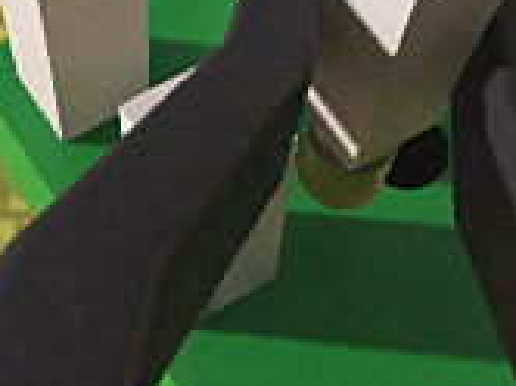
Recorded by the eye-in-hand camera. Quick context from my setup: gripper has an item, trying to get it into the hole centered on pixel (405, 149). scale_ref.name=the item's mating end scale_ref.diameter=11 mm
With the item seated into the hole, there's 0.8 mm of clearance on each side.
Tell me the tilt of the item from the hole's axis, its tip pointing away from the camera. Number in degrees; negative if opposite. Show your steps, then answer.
If it were straight, the item would be seen about 28° from end-on
It's seen about 27° from end-on
Its top leans 28 - 27 = 1° towards the camera, so its tip points away from the camera
So: 1
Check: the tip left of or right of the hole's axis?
Left
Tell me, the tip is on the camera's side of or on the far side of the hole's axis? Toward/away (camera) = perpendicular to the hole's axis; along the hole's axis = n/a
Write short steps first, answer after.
Tip at (337, 180), hole at (405, 149)
Gap along the axis ≈ 10.9 mm
Pushed straight in, it lands at (329, 217)
Its miss has a component of 83.7 px towards the camera
Scale that way ≈ 6.55 px/mm
Offset = 83.7 / 6.55 = 12.8 mm
So: Camera's side
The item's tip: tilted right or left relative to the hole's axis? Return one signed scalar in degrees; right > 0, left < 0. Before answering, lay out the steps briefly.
Tip at (337, 180)
30 mm back along its center line: (381, 61)
If it were straight, that would be at (361, 53)
The difference has a component of 20.5 px right
At about 9.26 px/mm, that's 20.5 / 9.26 = 2.2 mm
Its top leans asin(2.2 / 30) = 4° that way, so its tip points left
So: -4
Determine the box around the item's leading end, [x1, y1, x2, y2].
[306, 152, 367, 208]
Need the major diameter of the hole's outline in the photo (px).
90
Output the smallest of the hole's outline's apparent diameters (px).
78
